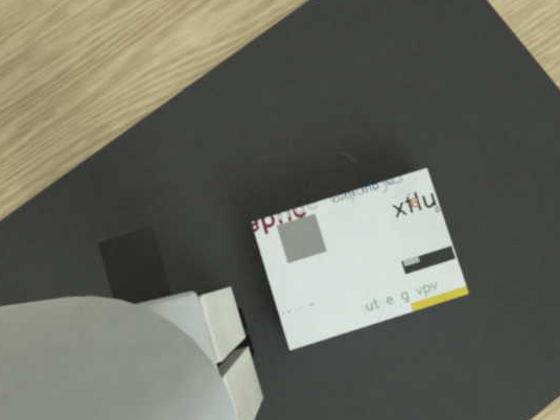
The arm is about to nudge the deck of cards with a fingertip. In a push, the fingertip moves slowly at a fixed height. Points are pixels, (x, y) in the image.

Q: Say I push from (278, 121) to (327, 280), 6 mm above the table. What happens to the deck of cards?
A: It slides, and turns counterclockwise by about 30° (seen from above).
